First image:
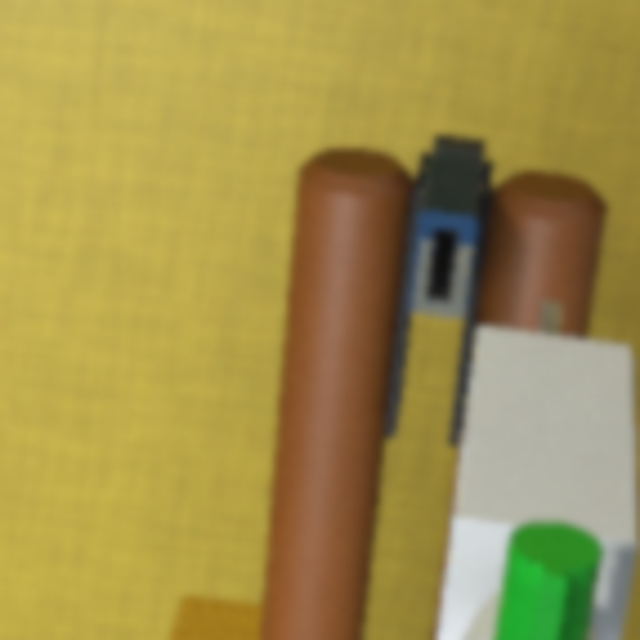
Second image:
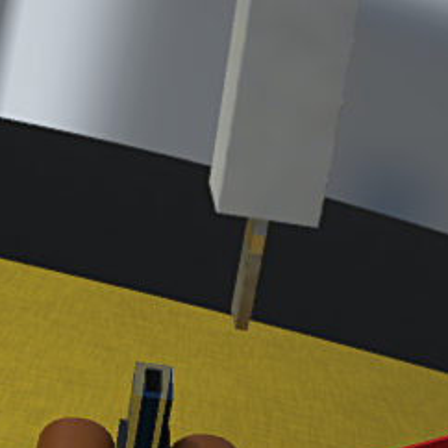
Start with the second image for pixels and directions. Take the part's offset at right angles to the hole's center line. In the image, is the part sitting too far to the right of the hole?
Yes

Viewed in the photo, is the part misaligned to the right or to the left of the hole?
Right
